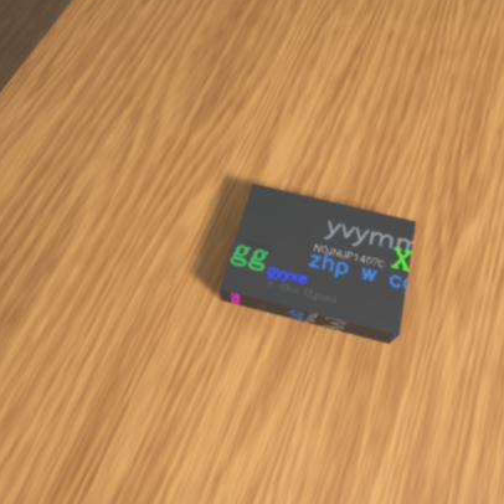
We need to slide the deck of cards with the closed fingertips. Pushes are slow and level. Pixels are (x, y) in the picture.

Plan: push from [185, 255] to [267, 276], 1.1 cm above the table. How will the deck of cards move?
It slides, and turns counterclockwise by about 10° (seen from above).

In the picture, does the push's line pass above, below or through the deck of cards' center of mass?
Below it

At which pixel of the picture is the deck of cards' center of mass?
[318, 261]

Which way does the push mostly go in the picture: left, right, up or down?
right
